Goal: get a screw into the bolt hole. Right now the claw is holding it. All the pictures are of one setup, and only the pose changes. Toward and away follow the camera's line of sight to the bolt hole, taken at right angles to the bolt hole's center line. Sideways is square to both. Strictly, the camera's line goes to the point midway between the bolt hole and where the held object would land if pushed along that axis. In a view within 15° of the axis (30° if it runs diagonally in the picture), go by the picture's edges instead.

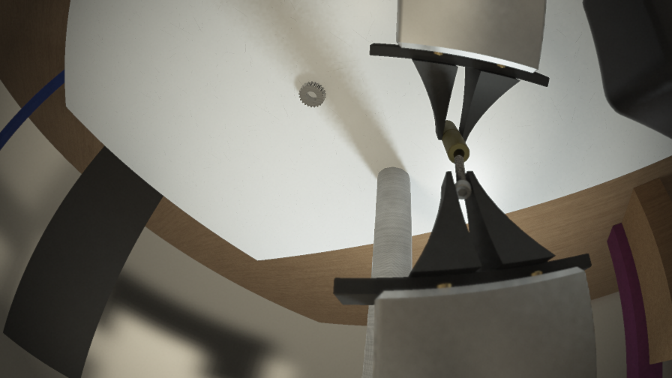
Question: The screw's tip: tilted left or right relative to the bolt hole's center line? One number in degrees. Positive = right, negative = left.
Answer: +7
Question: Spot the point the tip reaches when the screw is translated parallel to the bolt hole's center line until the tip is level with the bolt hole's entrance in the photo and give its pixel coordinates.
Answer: (457, 156)
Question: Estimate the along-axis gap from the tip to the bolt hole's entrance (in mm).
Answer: 2.9 mm

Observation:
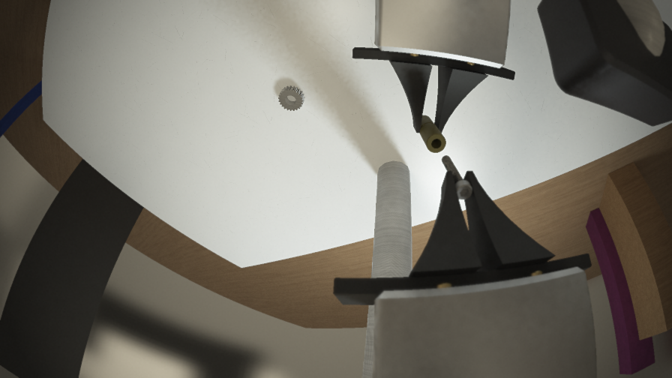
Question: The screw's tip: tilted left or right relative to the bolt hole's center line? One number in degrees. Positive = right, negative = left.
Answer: 0
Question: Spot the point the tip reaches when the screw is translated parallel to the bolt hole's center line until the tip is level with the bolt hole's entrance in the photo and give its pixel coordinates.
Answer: (436, 143)
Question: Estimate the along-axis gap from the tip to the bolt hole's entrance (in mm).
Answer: 21.0 mm

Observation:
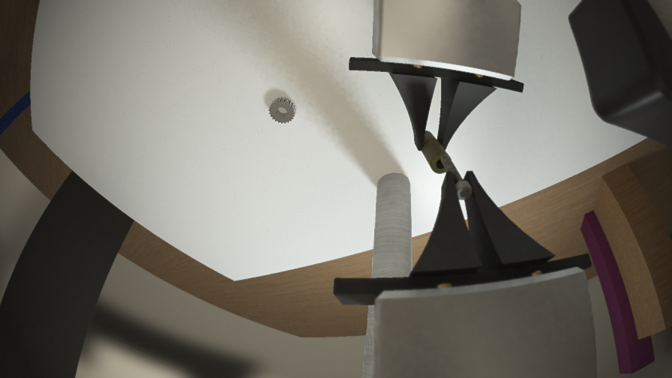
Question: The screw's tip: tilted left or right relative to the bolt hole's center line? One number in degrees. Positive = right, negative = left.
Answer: +1
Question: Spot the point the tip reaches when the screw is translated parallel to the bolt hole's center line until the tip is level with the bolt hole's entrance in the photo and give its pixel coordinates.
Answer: (443, 155)
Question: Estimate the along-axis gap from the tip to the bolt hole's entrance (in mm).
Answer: 4.1 mm

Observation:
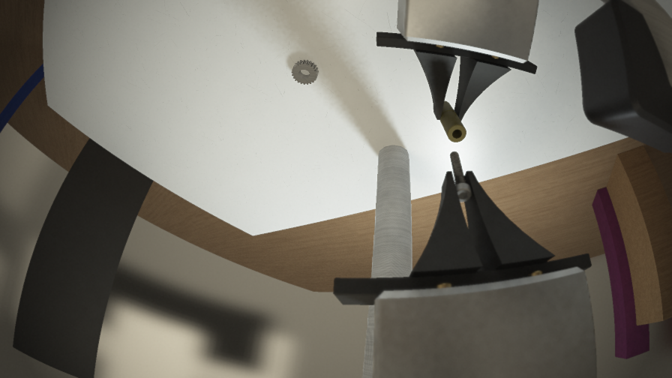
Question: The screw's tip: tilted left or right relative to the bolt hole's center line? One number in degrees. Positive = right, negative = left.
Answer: +5
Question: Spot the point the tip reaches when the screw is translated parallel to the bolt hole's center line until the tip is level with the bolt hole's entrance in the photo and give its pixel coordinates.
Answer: (444, 131)
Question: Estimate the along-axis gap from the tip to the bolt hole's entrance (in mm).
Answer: 25.3 mm

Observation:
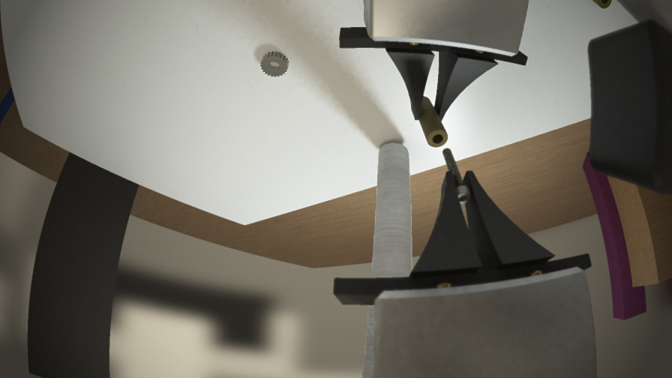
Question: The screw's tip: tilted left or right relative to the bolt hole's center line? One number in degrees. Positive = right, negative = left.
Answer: +1
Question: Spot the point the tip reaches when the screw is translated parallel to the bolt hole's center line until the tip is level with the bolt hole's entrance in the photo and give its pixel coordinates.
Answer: (440, 137)
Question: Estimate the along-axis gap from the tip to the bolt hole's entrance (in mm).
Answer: 11.9 mm

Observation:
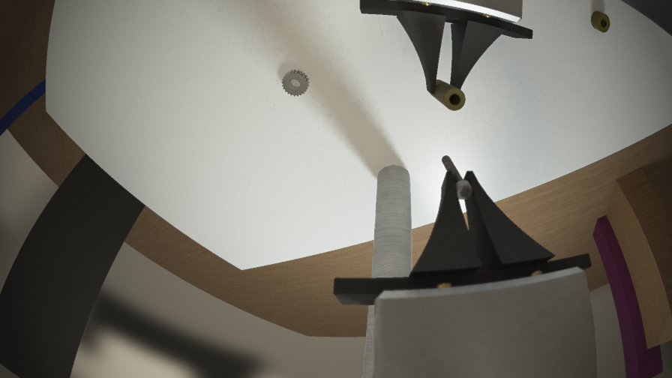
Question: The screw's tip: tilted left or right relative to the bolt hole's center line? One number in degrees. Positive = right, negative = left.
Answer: -1
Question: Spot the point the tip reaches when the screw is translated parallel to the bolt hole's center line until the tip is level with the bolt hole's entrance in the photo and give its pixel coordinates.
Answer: (441, 151)
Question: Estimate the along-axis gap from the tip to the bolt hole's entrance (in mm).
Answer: 10.6 mm

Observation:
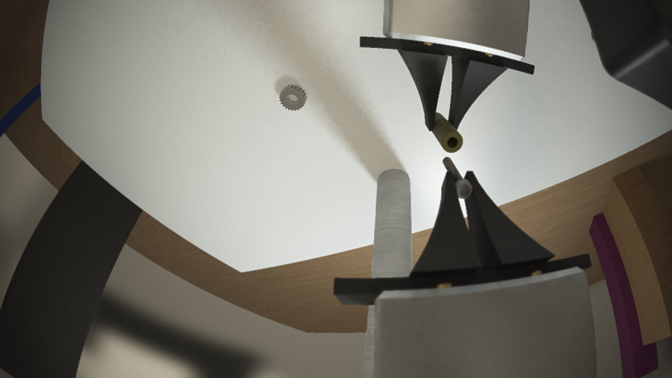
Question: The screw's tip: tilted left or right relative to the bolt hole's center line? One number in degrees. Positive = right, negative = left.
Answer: +1
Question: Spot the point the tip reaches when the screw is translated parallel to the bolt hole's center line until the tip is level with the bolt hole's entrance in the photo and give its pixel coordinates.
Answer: (443, 156)
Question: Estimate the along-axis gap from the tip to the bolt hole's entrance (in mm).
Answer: 5.9 mm

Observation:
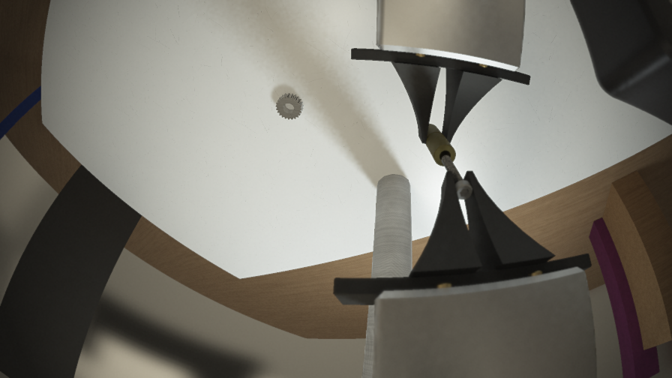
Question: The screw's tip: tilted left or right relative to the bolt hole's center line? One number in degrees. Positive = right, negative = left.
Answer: -1
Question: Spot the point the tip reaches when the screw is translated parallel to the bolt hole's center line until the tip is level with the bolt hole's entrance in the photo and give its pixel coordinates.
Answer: (444, 158)
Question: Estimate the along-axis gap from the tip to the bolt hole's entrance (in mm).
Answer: 1.7 mm
